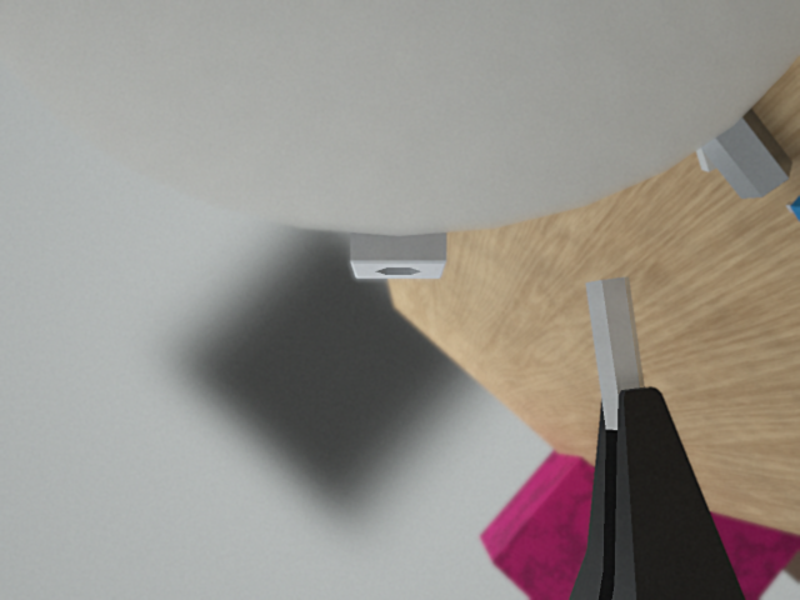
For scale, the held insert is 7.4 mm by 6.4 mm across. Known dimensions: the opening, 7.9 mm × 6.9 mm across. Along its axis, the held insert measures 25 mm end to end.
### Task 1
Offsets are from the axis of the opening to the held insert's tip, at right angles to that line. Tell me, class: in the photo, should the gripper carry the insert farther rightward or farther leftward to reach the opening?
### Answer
It should carry it farther leftward.
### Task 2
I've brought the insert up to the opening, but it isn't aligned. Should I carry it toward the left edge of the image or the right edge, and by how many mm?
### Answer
The left edge, 34.7 mm
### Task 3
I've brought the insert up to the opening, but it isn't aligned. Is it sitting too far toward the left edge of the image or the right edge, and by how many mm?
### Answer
The right edge, 34.7 mm
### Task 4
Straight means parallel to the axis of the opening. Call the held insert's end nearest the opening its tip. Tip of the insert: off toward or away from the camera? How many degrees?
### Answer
Toward, 7°
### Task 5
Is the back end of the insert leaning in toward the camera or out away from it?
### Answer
away
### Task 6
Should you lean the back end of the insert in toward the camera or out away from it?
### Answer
toward
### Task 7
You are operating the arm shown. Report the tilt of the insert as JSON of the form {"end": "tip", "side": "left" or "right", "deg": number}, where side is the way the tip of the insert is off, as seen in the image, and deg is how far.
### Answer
{"end": "tip", "side": "left", "deg": 6}
